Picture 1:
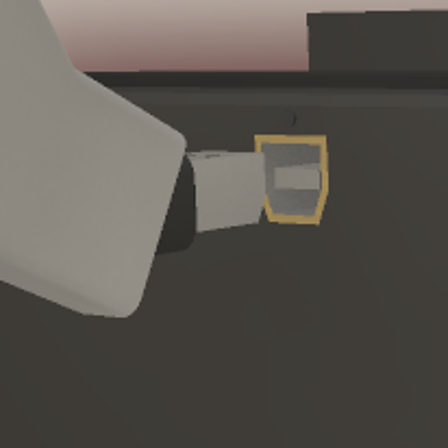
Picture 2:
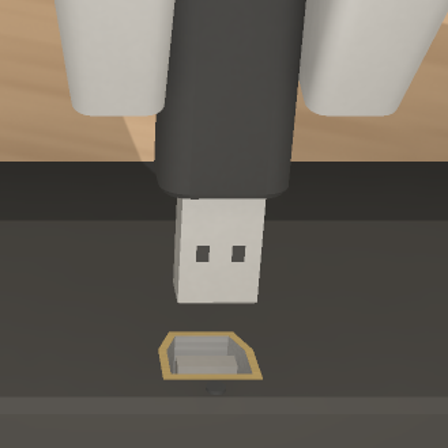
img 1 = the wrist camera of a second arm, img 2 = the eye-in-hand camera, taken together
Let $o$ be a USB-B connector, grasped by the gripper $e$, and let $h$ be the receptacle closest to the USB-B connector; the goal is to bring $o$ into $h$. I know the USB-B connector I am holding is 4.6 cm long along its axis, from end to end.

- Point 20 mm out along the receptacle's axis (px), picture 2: (218, 182)
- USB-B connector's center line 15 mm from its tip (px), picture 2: (220, 152)
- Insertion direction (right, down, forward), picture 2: [0.00, 0.92, 0.39]
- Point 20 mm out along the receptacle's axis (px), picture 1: (154, 197)

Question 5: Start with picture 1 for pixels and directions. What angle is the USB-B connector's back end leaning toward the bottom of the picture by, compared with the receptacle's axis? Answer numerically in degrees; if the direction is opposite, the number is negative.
0.0
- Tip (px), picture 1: (238, 186)
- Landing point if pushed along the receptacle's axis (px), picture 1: (291, 179)
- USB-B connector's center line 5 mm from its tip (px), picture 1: (204, 190)

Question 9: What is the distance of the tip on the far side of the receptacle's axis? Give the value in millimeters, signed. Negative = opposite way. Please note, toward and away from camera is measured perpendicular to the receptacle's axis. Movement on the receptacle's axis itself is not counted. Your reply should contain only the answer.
0.1
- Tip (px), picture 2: (212, 287)
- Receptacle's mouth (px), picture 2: (206, 354)
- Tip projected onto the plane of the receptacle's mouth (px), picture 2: (207, 354)

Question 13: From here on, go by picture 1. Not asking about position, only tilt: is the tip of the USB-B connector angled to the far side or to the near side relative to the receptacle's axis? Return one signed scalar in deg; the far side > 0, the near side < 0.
0.2

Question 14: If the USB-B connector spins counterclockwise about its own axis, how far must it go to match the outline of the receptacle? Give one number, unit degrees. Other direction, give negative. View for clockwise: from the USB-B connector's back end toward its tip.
0.0
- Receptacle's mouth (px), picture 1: (292, 179)

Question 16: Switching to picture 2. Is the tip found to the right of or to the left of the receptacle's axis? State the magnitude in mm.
0.1 mm right
